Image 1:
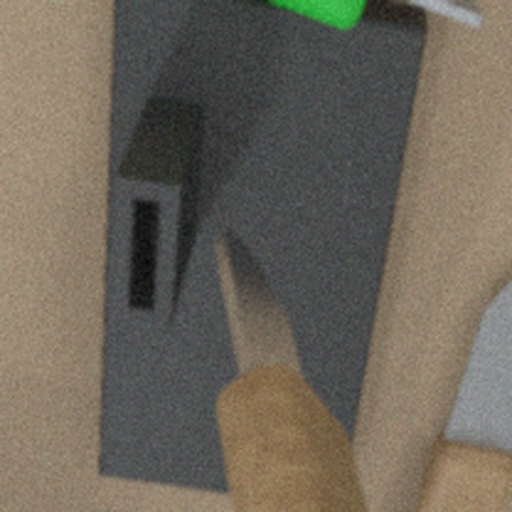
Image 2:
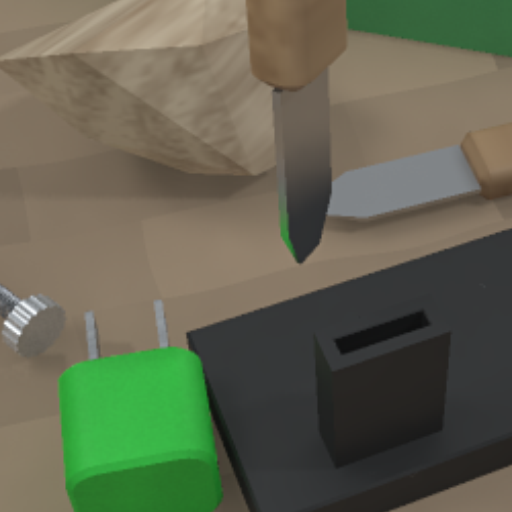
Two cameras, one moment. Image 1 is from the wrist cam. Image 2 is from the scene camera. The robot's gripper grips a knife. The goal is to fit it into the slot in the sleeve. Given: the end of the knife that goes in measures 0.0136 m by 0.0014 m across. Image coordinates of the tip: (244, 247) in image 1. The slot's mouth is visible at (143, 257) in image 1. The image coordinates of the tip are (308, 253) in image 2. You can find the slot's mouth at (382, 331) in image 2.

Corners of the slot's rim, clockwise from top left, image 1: (134, 199), (159, 203), (152, 311), (129, 308)
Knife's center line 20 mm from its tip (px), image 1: (264, 339)
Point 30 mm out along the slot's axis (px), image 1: (105, 371)
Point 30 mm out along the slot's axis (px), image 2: (384, 210)
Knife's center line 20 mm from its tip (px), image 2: (304, 149)
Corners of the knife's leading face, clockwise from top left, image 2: (315, 242), (319, 243), (301, 264), (297, 263)
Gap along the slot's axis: 8.2 mm
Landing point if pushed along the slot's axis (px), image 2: (310, 284)
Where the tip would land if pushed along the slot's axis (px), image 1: (249, 220)
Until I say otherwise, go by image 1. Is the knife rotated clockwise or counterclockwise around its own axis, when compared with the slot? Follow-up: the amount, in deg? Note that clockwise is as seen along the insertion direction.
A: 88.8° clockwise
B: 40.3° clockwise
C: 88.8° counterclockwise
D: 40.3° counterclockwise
D
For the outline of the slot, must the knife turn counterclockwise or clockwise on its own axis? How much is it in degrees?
40.3° clockwise
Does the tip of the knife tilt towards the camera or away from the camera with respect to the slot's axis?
Towards
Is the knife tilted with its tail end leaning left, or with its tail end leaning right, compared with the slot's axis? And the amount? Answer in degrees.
12.4° right
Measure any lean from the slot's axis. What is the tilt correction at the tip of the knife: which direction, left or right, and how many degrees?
Right, 12.4°
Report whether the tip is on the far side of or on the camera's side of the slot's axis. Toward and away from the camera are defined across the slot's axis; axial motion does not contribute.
Camera's side
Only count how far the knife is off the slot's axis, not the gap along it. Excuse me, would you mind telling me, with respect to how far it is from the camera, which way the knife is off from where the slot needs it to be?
Too near the camera
